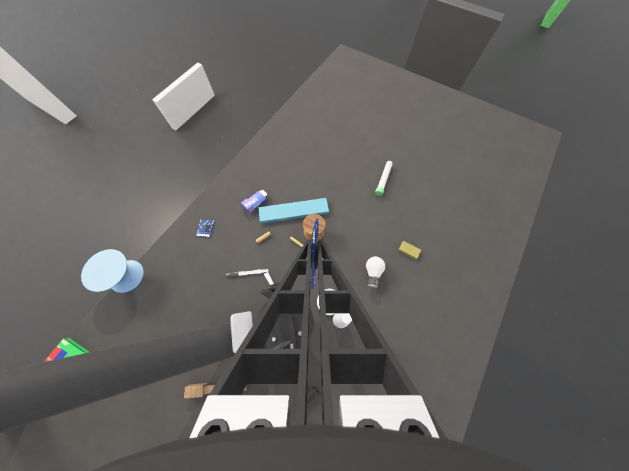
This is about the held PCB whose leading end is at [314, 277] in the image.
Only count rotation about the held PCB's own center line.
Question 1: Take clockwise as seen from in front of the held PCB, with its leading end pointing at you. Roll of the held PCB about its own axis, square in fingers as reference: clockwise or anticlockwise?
Anticlockwise
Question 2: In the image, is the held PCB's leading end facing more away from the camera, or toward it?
Away
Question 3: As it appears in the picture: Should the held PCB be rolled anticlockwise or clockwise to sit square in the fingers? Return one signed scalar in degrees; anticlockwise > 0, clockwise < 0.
5
